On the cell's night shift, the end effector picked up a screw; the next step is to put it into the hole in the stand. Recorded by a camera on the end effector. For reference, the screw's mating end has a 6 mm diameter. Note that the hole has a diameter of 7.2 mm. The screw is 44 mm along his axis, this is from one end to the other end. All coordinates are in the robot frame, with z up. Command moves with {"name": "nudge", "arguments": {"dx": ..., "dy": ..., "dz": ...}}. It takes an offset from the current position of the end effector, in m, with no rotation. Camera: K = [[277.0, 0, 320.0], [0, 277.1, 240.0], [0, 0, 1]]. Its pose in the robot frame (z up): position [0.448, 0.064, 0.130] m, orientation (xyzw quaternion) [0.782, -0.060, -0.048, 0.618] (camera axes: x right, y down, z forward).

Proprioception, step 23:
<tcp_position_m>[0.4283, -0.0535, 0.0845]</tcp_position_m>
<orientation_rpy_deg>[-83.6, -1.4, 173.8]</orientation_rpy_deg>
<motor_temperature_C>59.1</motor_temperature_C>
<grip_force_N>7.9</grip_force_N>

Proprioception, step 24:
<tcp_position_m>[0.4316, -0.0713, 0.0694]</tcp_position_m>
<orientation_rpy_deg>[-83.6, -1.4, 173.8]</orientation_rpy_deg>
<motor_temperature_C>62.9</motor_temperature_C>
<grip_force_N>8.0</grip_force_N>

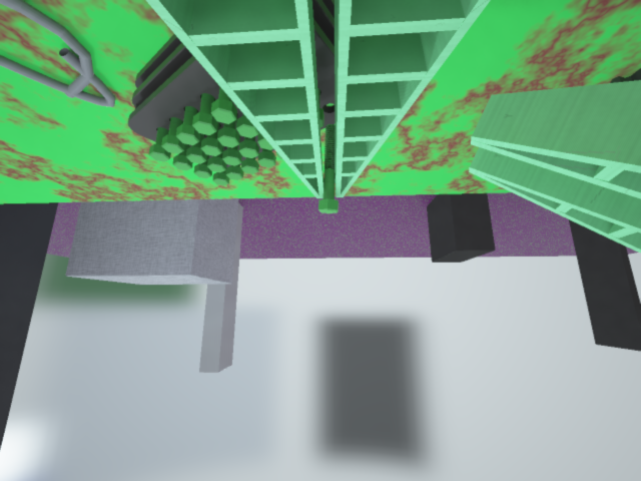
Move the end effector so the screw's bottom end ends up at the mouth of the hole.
{"name": "nudge", "arguments": {"dx": -0.0005, "dy": 0.0019, "dz": -0.0093}}
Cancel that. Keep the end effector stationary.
{"name": "nudge", "arguments": {"dx": 0.0000, "dy": 0.0000, "dz": 0.0000}}
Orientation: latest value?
[-83.6, -1.4, 173.8]
